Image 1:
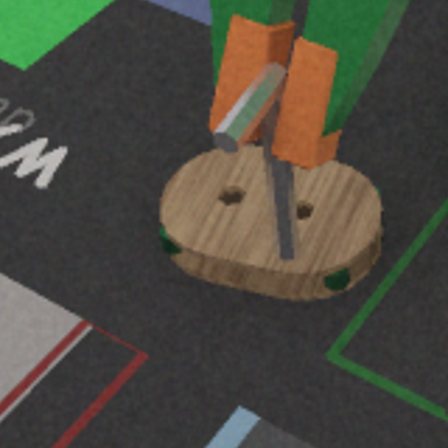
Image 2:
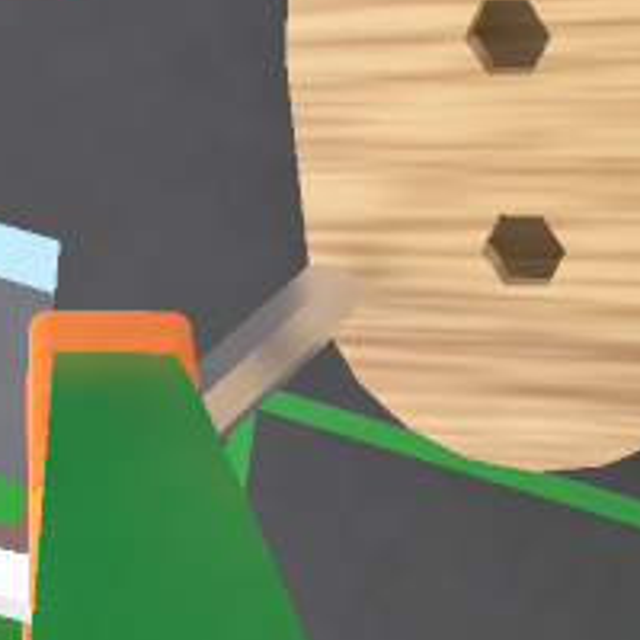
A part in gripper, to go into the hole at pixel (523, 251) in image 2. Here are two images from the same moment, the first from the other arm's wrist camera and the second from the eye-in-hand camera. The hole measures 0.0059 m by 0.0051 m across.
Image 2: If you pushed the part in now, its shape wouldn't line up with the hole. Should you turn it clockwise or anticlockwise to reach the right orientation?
Turn it anticlockwise.
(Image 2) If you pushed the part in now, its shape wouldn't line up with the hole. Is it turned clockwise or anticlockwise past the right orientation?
It's turned clockwise past it.
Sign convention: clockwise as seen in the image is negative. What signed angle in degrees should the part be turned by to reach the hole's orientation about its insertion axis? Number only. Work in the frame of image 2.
7
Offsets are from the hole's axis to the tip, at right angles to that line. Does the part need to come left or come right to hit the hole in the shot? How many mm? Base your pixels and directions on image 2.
Right, 13 mm
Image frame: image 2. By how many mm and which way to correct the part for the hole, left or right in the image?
13 mm right
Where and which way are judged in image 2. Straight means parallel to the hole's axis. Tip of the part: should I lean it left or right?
Left.
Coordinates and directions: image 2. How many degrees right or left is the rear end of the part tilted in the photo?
2° left.
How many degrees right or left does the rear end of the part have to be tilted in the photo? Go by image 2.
2° right.
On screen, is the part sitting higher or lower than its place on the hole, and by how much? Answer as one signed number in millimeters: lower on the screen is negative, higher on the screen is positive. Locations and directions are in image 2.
-5 mm
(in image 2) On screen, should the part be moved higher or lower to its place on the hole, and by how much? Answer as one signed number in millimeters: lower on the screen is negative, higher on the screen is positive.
+5 mm
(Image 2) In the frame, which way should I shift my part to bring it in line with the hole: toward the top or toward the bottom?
top
